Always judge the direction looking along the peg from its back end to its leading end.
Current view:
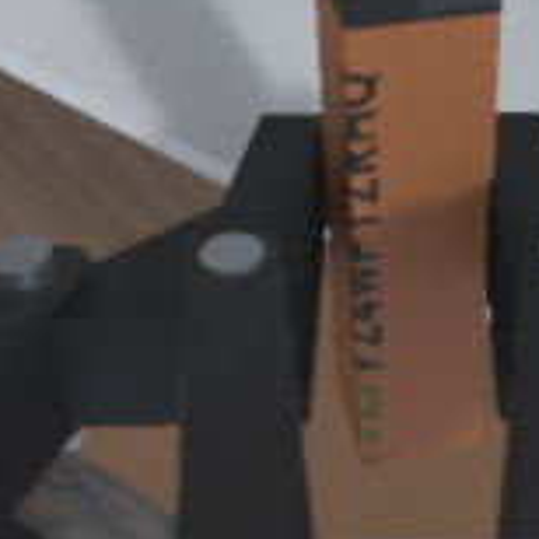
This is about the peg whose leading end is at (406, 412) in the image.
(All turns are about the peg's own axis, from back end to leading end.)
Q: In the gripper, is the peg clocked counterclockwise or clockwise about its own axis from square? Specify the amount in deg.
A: Counterclockwise, 14°
